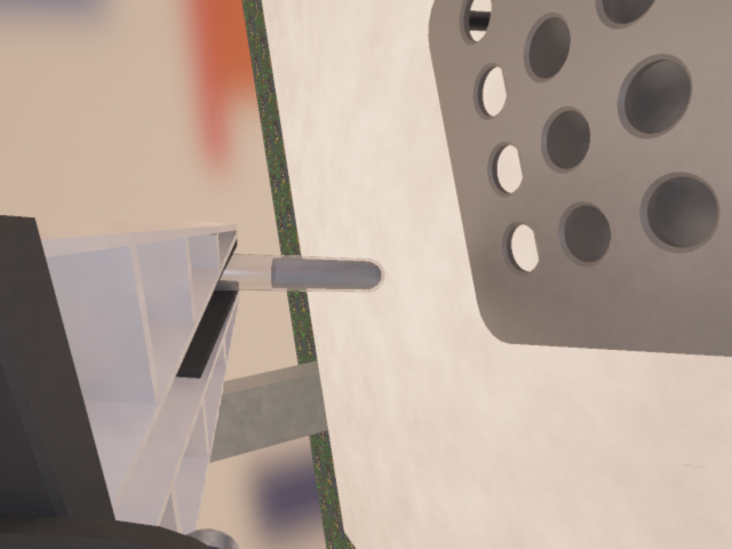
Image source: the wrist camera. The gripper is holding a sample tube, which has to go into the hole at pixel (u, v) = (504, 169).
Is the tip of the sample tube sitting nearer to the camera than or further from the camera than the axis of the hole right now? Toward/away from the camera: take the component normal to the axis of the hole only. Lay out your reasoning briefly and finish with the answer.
Leading end at [383, 275], hole at [504, 169]
Gap along the axis ≈ 22.8 mm
Pushed straight in, it lands at [456, 263]
Its miss has a component of 56.7 px further from the camera
Scale that way ≈ 2.33 px/mm
Offset = 56.7 / 2.33 = 24.3 mm
Final answer: Further
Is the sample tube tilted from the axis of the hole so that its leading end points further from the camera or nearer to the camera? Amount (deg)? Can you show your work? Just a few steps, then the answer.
If it were straight, the sample tube would be seen about 67° from end-on
It's seen about 69° from end-on
Its tail end leans 69 - 67 = 2° further from the camera, so its leading end points nearer to the camera
Final answer: Nearer, 2°
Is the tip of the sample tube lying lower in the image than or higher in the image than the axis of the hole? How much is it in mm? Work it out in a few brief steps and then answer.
Leading end at [383, 275], hole at [504, 169]
Gap along the axis ≈ 22.8 mm
Pushed straight in, it lands at [456, 263]
Its miss has a component of 86.7 px toward the bottom of the picture
Scale that way ≈ 3.91 px/mm
Offset = 86.7 / 3.91 = 22.2 mm
Final answer: Lower, 22.2 mm
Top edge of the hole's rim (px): [501, 145]
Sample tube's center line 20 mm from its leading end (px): [309, 273]
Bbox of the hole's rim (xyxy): [489, 145, 520, 193]
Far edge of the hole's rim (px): [489, 173]
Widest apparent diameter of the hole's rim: 49 px
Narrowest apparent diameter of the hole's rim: 31 px
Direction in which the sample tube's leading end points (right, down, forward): [0.95, 0.03, 0.32]
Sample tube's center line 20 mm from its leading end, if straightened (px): [310, 287]
